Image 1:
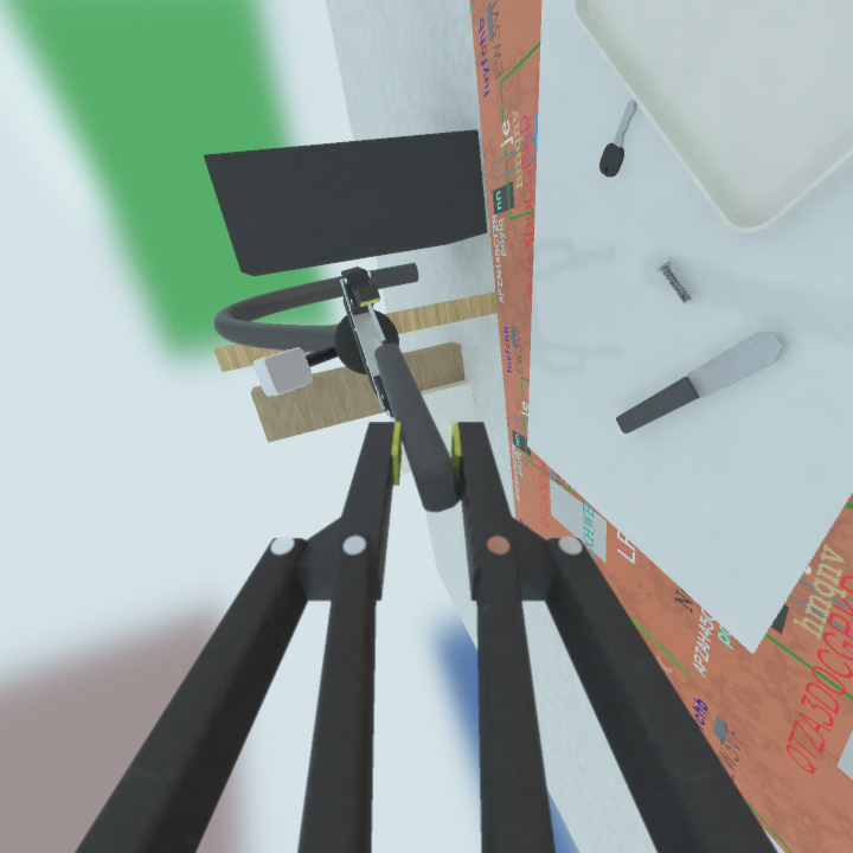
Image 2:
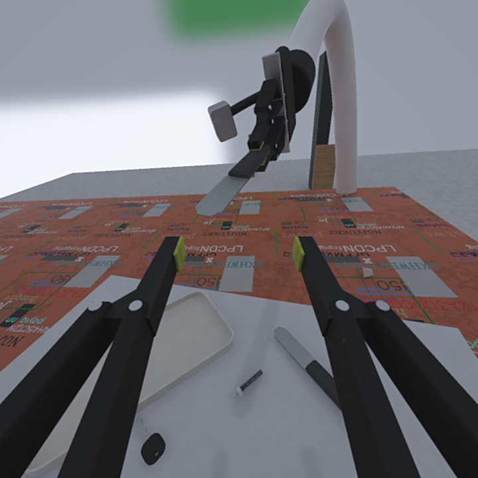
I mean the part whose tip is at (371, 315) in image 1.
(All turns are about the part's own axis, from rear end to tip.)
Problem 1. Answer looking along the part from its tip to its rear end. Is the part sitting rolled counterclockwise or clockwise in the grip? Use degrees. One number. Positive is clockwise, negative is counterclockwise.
12
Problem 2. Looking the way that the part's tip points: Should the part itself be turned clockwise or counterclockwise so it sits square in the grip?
Clockwise
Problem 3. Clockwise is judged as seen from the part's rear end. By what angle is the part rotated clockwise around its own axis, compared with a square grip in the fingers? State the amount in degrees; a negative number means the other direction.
-12
